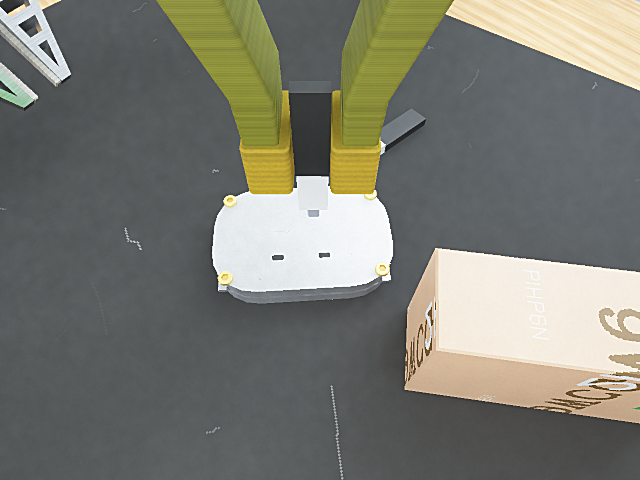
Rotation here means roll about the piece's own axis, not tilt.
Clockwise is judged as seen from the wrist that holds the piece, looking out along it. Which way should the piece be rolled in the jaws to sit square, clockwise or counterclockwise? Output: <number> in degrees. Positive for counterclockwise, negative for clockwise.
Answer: 0.0
